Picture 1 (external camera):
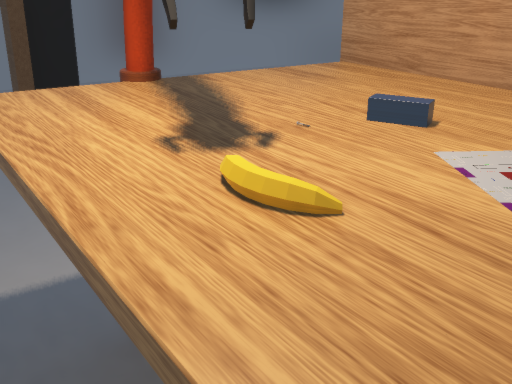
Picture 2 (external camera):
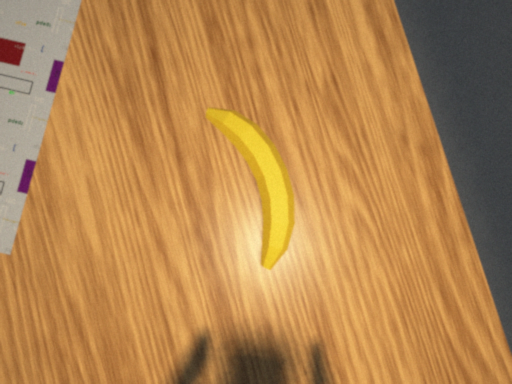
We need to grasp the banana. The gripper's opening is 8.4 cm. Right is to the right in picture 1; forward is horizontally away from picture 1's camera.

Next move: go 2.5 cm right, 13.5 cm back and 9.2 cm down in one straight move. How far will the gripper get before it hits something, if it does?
All the way
